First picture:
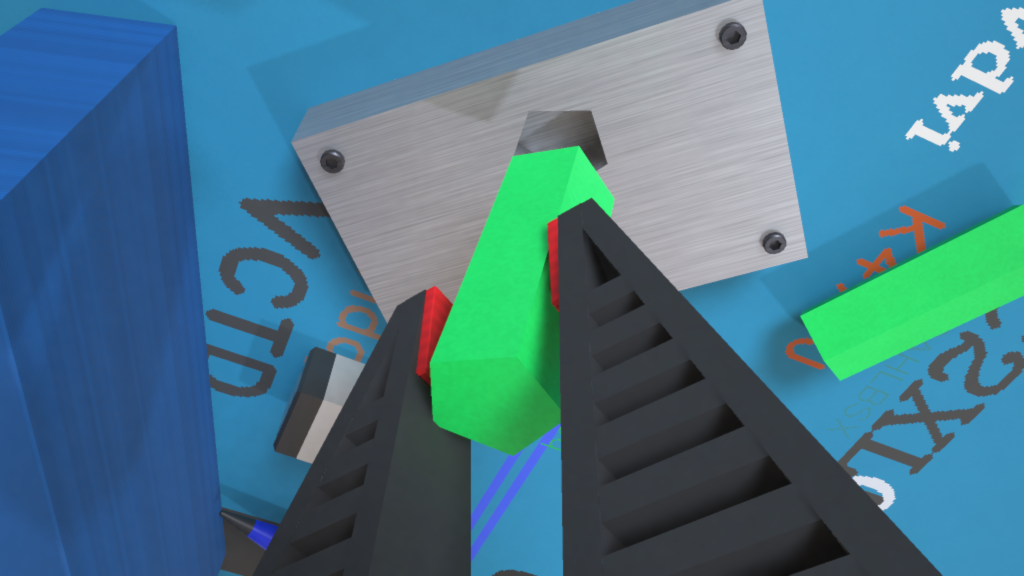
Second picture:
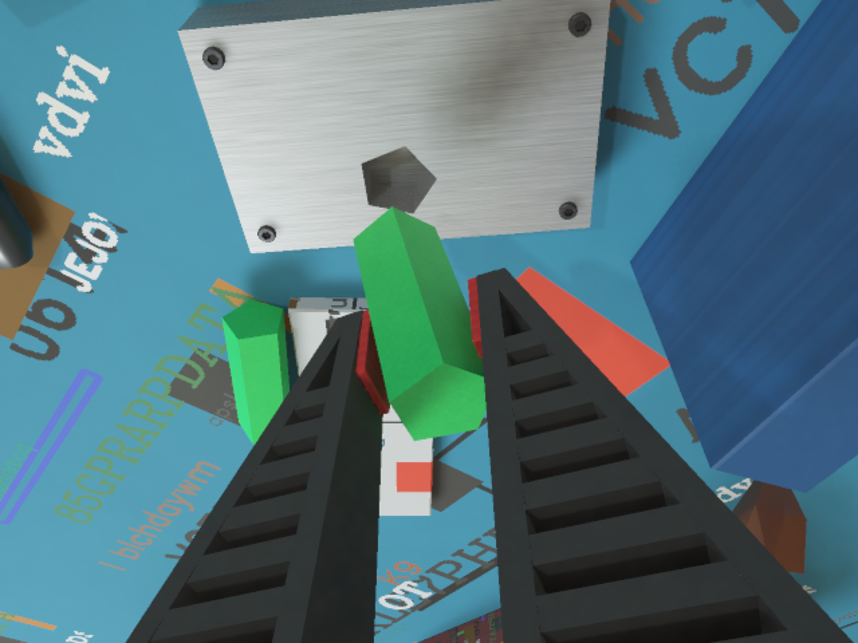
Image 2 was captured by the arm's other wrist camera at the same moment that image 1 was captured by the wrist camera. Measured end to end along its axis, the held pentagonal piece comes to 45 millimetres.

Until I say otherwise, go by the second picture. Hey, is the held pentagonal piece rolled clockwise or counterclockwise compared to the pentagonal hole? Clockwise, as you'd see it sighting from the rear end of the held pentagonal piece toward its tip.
Counterclockwise

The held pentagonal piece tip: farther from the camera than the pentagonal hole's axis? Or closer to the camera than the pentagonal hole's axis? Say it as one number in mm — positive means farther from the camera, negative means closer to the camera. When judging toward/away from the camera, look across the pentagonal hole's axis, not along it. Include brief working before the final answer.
The second picture: tip at (395, 244), pentagonal hole at (397, 182)
The first picture: tip at (557, 191), pentagonal hole at (559, 149)
Let g be the gap along the axis, d the offset away from the second picture's camera, and s the offset to the right in the second picture
s ≈ 0.4 mm
In the second picture it looks 12.4 mm out along the axis: 0.5 g + 0.87 d = 12.4
In the first picture it looks 6.3 mm out along the axis: 0.44 g - 0.89 d + 0.07 s = 6.3
Solving: g = 19.9 mm, d = 2.8 mm
Answer: 2.8

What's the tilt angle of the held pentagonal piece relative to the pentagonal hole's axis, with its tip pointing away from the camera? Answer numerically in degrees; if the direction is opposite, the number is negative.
3

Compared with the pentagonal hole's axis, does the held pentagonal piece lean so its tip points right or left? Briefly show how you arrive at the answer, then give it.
Tip at (395, 244)
30 mm back along its center line: (424, 339)
If it were straight, that would be at (389, 346)
The difference has a component of 34.8 px right
At about 5.89 px/mm, that's 34.8 / 5.89 = 5.9 mm
Its rear end leans asin(5.9 / 30) = 11° that way, so its tip points left
Answer: Left
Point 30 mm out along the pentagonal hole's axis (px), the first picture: (564, 241)
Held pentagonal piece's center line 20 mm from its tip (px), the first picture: (533, 270)
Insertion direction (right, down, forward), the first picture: [0.02, -0.58, 0.82]
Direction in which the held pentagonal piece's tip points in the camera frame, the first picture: [0.21, -0.63, 0.75]
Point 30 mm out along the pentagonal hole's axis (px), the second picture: (392, 262)
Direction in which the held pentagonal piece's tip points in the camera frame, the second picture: [-0.21, -0.63, 0.75]
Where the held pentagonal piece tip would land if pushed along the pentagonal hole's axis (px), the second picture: (398, 193)
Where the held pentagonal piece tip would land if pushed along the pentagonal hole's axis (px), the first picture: (554, 135)

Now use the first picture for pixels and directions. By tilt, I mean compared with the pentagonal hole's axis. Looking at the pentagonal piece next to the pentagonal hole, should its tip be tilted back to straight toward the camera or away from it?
Its tip should be tilted back away from the camera.

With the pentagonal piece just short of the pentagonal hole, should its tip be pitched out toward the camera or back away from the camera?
Back away from the camera

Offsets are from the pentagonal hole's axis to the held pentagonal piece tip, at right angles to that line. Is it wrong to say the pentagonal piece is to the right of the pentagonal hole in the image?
Yes

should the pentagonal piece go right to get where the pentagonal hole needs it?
yes
